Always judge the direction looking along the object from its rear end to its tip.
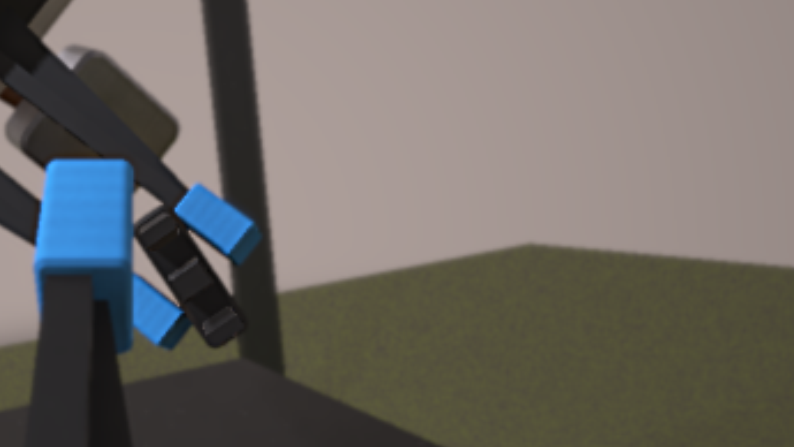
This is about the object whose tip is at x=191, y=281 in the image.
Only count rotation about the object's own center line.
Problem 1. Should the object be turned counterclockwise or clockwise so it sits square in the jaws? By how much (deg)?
Clockwise, 18°
